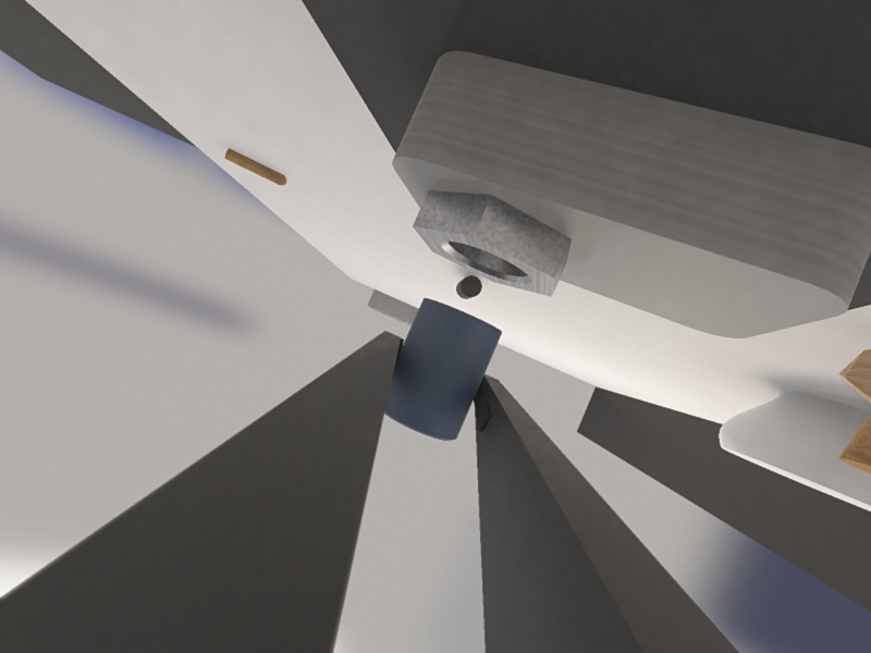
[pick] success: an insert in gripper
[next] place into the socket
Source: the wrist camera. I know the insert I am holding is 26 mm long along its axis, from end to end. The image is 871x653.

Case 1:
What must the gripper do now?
It's lined up and straight, so guide it straight in.

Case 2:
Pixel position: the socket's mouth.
(485, 263)

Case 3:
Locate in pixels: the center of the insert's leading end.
(462, 315)

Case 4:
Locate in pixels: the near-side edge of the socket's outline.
(489, 254)

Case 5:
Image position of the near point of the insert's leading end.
(464, 311)

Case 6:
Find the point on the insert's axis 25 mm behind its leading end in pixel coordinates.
(418, 416)

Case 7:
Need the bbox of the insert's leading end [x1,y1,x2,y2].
[423, 297, 502, 332]

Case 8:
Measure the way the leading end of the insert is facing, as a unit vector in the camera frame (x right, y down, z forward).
[0.40, -0.92, 0.04]

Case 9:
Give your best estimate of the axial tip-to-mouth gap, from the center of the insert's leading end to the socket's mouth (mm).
13.1 mm

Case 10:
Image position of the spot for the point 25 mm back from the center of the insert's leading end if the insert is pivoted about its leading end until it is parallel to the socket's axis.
(418, 416)

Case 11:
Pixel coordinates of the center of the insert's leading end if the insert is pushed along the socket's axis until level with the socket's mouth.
(485, 263)

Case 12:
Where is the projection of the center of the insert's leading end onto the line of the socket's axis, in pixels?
(462, 315)

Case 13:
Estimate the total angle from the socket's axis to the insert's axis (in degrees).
0°
